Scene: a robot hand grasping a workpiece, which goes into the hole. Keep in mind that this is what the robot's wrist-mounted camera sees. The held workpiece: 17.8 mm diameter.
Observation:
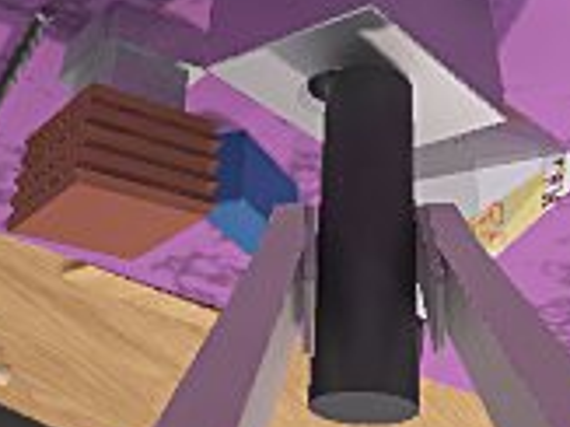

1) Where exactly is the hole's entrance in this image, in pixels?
(350, 94)
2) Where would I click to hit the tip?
(369, 88)
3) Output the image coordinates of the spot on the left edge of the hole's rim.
(306, 95)
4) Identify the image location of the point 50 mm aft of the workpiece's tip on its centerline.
(364, 365)
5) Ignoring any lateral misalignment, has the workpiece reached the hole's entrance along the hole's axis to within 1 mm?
yes
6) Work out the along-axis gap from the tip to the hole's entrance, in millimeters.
0.8 mm
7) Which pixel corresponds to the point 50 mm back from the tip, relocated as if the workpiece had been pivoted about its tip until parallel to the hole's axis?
(379, 370)
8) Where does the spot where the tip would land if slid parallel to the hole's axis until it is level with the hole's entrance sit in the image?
(369, 84)
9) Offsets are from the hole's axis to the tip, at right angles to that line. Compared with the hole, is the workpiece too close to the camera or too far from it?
Too close
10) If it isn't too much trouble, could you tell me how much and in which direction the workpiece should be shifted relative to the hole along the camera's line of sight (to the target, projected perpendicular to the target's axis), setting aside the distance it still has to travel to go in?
3.9 mm away from the camera
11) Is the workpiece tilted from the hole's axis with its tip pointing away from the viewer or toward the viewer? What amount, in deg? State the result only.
away, 3 deg
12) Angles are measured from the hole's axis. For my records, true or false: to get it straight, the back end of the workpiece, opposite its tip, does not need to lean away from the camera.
False
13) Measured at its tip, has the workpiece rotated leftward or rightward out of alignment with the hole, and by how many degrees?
Rightward, 3°
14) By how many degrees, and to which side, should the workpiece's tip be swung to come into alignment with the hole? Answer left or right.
3 degrees, left
